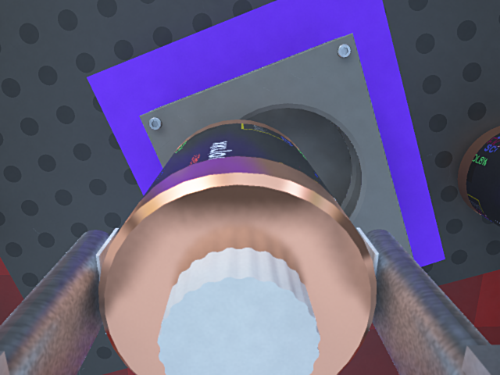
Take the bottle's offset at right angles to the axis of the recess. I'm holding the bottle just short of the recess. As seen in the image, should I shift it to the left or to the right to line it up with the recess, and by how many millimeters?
To the right, 22 mm
